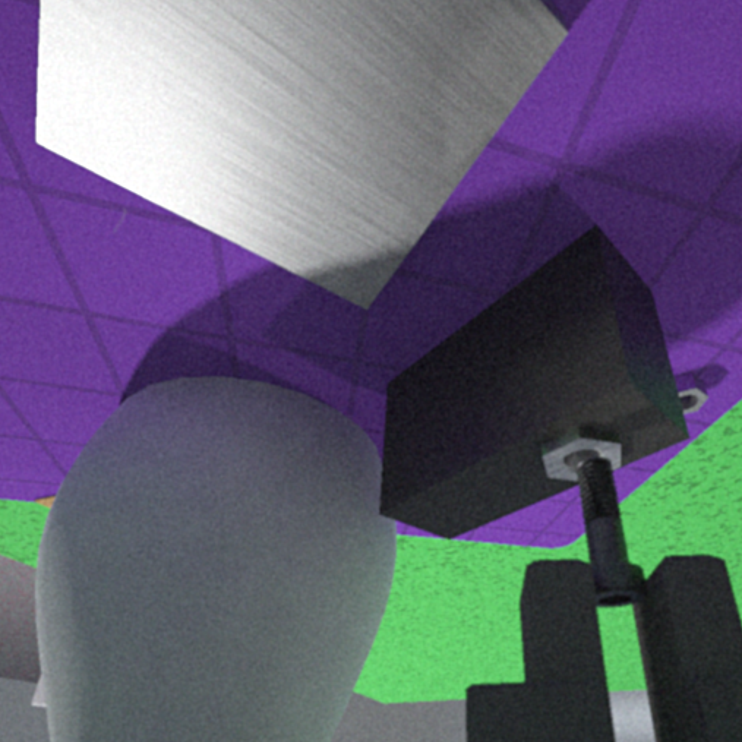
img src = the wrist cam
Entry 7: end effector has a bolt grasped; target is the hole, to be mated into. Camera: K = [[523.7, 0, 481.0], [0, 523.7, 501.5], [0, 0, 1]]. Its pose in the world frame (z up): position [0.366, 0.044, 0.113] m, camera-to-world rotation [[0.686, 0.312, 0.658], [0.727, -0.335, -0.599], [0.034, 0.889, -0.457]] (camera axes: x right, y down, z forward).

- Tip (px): (593,465)
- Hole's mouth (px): (582,461)
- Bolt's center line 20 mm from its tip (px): (607,550)
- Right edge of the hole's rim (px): (601,458)
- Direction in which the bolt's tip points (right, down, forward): [-0.03, -0.88, 0.47]
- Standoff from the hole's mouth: 4.2 mm
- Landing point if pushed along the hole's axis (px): (591,449)
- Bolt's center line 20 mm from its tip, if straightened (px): (606,550)
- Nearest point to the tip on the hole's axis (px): (584,477)
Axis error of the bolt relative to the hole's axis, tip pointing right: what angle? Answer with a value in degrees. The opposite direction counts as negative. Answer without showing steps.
-0.2
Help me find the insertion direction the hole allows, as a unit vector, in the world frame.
[0.00, 0.00, -1.00]
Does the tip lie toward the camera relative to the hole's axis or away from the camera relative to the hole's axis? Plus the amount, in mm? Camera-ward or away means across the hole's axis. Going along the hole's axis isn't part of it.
4.8 mm toward
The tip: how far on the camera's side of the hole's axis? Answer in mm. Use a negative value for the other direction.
4.8
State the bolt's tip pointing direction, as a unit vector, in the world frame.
[0.01, -0.01, -1.00]
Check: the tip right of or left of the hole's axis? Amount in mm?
2.3 mm right
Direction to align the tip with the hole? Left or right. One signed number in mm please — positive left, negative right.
2.3
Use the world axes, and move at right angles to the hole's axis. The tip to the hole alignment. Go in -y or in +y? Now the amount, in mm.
4.4 mm -y
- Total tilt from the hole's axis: 0.9°
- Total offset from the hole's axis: 5.3 mm
